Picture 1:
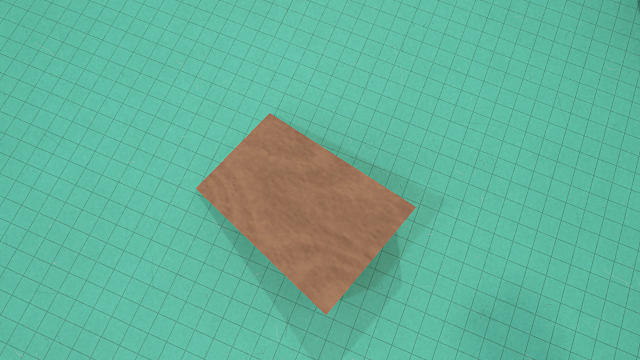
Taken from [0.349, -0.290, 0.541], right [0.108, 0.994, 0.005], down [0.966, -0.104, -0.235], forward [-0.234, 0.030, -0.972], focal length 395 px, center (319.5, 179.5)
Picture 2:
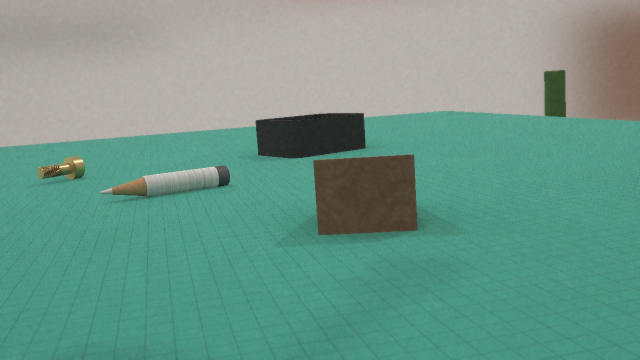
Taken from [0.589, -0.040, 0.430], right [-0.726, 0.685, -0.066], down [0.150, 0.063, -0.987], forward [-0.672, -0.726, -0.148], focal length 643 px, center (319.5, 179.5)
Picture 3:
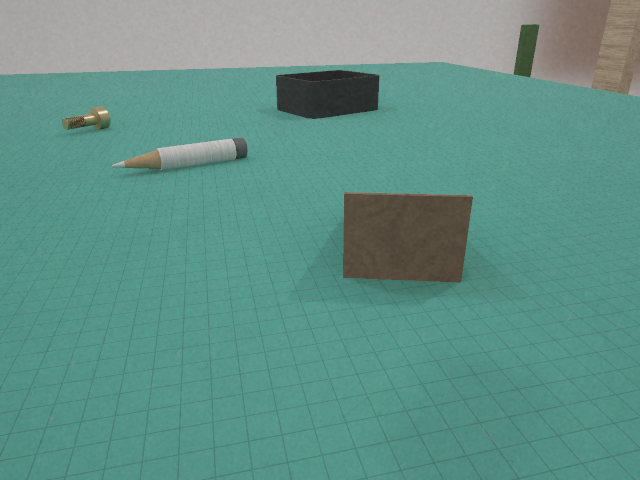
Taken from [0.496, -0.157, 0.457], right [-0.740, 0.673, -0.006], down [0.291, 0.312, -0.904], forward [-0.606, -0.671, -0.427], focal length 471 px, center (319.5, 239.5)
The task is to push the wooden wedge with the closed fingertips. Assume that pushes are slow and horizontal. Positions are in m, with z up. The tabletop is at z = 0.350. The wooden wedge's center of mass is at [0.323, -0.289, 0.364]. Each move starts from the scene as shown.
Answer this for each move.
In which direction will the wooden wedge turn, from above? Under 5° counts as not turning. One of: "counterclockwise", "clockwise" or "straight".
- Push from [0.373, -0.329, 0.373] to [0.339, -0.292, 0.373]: counterclockwise
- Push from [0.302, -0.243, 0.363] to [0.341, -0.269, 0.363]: clockwise
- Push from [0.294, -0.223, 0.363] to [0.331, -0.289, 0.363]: clockwise
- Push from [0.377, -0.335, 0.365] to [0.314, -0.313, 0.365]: clockwise
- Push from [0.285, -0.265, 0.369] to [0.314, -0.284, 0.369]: straight
